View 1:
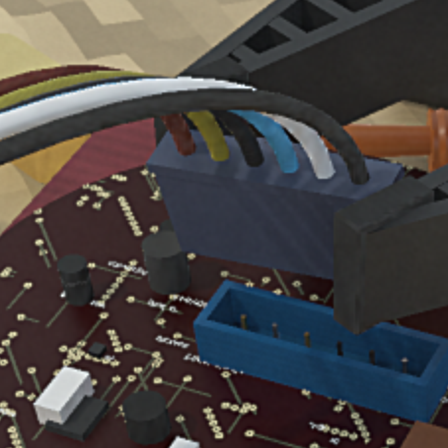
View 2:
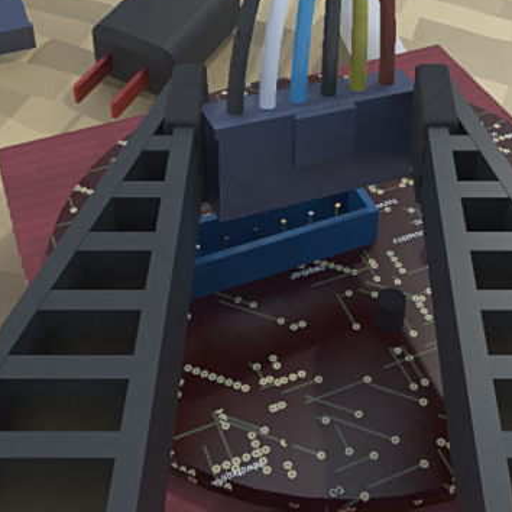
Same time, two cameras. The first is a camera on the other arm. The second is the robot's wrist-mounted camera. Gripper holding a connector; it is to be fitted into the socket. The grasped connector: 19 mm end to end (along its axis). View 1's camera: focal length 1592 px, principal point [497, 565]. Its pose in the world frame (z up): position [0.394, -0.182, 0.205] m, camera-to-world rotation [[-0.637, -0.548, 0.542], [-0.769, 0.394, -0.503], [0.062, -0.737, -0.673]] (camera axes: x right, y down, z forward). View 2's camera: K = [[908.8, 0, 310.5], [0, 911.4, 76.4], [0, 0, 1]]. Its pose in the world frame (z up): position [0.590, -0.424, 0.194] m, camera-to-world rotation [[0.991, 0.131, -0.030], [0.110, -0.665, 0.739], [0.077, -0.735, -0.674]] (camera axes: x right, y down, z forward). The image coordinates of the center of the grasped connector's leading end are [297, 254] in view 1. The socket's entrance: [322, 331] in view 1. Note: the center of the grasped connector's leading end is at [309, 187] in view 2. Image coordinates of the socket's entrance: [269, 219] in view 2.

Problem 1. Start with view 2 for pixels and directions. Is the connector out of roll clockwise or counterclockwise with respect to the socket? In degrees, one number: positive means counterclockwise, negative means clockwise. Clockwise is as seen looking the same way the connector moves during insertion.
+1

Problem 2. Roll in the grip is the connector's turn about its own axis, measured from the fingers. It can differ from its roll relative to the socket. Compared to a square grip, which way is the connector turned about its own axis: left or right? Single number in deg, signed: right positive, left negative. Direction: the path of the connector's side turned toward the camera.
+25

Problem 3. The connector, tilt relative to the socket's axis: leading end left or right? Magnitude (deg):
1° left

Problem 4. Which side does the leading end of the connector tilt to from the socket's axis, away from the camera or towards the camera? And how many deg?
7° towards

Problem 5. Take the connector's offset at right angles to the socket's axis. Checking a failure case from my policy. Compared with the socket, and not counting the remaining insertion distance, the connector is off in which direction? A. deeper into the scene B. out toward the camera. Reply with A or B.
B

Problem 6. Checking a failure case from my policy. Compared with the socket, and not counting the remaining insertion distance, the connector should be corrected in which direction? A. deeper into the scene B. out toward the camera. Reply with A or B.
A
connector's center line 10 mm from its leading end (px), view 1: [285, 209]
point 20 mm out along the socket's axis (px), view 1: [312, 237]
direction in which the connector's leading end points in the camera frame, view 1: [0.10, 0.57, 0.81]
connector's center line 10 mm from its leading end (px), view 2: [311, 141]
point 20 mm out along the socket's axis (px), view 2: [268, 140]
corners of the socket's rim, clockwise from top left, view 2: [167, 232], [349, 180], [368, 207], [180, 263]
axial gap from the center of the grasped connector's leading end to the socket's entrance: 10.7 mm
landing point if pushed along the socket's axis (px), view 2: [308, 228]
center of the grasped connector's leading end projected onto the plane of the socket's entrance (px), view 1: [302, 303]

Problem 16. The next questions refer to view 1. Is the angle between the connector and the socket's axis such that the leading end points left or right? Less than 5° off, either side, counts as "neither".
right

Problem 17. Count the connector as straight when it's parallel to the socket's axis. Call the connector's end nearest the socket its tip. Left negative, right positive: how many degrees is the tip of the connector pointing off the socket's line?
7°
